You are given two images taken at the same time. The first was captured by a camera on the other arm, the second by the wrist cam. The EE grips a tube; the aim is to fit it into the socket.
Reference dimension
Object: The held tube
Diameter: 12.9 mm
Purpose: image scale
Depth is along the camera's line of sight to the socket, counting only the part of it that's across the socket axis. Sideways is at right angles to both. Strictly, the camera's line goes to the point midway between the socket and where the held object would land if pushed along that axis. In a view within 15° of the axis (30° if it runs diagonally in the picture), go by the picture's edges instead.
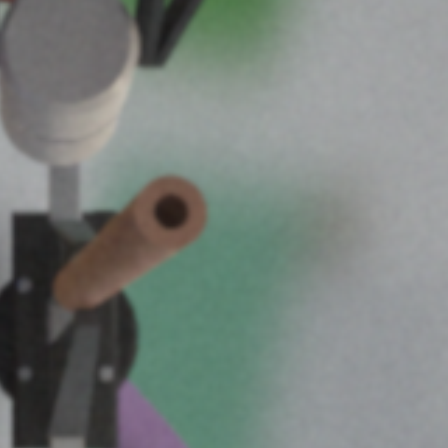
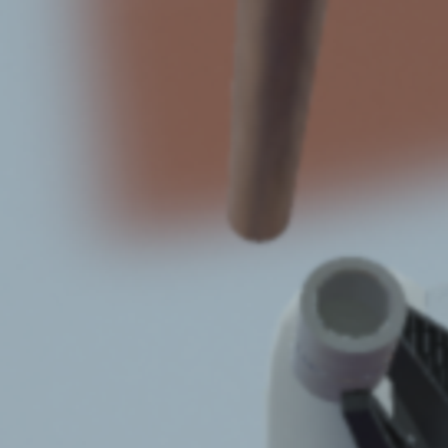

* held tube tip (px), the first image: [171, 211]
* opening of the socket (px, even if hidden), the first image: [58, 106]
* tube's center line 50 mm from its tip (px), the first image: [111, 261]
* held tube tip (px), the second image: [258, 213]
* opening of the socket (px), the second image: [353, 303]
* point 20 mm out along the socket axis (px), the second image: [366, 253]
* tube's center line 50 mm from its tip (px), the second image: [273, 80]
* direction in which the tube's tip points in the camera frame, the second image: [0.00, 0.36, 0.93]
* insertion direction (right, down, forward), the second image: [0.00, 0.45, 0.89]
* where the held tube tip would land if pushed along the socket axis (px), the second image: [258, 215]
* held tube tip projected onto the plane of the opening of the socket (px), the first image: [172, 210]
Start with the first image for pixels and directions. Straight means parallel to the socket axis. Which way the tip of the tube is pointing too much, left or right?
It points too much to the right.
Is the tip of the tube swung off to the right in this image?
Yes.
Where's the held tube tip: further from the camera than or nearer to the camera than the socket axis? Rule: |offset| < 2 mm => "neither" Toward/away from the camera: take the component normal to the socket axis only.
nearer
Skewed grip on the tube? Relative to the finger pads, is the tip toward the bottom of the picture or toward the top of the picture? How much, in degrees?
down, 0.4 deg
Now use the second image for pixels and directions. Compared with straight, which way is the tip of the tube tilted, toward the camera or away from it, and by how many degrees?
Away from the camera, 5.8°
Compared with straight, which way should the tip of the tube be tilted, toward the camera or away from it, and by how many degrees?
Toward the camera, 5.8°
